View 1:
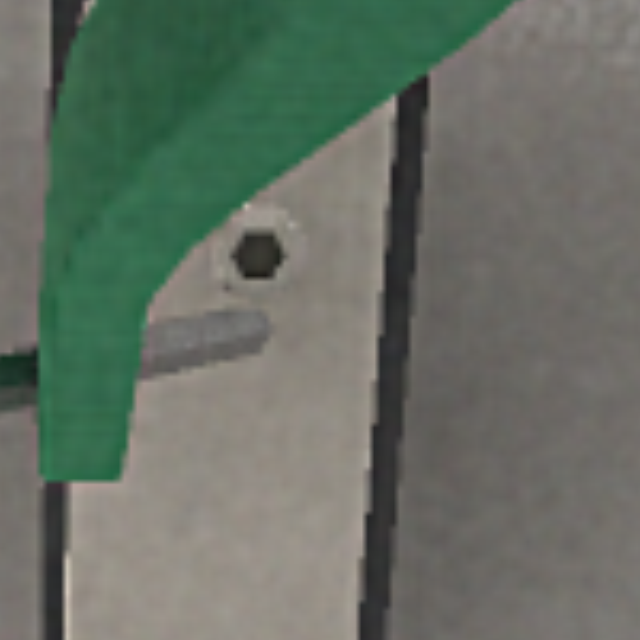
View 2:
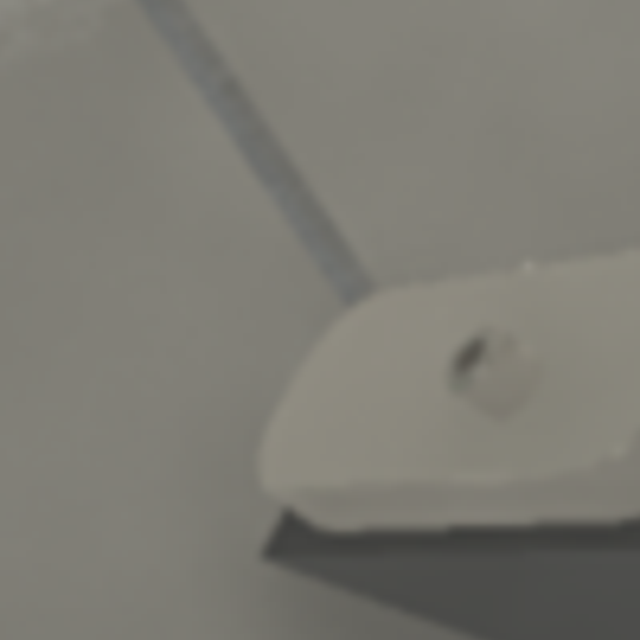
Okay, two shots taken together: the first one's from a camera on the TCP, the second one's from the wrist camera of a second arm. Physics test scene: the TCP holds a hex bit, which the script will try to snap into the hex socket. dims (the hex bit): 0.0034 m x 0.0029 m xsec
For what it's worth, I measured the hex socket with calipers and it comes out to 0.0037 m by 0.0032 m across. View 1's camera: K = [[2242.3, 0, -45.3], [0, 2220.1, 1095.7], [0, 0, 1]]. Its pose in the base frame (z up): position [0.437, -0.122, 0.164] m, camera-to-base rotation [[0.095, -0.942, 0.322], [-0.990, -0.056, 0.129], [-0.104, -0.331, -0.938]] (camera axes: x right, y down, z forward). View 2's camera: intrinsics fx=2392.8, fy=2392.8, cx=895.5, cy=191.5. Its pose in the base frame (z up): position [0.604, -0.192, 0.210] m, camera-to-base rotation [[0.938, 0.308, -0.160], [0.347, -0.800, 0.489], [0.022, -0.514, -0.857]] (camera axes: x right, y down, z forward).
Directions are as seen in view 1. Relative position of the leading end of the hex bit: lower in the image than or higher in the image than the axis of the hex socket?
lower
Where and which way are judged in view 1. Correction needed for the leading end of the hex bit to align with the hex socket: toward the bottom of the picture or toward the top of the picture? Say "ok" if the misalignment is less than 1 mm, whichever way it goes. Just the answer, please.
up
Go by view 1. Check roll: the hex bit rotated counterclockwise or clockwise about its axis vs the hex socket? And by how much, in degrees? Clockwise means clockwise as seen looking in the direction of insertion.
Hard to tell from this view: somewhere between 27 degrees clockwise and 4 degrees counterclockwise. A closer look or another angle would help.
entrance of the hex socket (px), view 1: [258, 255]
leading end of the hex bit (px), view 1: [250, 329]
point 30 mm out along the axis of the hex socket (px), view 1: [248, 279]
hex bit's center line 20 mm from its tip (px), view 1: [130, 354]
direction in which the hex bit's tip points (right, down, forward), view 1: [0.46, -0.36, 0.81]
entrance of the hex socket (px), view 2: [469, 355]
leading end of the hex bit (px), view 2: [360, 296]
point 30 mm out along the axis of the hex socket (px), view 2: [185, 133]
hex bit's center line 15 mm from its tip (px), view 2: [256, 142]
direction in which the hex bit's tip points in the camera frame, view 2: [0.47, 0.82, 0.33]
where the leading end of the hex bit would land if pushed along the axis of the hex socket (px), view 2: [440, 357]
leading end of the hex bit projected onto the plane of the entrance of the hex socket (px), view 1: [253, 319]
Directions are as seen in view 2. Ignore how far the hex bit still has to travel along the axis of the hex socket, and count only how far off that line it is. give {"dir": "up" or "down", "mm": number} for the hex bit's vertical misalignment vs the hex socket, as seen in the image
{"dir": "down", "mm": 1.6}
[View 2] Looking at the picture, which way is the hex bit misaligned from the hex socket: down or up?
Down
